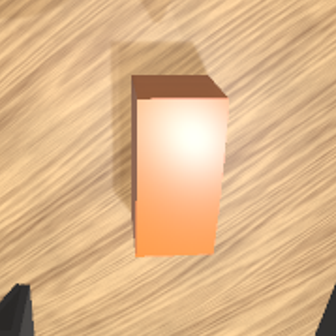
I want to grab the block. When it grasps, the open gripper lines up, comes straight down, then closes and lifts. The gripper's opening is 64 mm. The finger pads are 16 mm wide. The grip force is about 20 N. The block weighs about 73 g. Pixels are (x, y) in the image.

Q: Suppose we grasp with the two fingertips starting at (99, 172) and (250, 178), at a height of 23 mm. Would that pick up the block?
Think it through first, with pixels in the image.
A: Way in: clear.
The fingers overlap it by 13 mm from their tips.
Width at the pads: 34 mm
Once gripped, the pads press on it head-on.
Weight: about 73 g
Center of mass: (173, 164), 3 mm horizontally from the middle of where it's gripped
The pads can hold that.
Answer: Yes
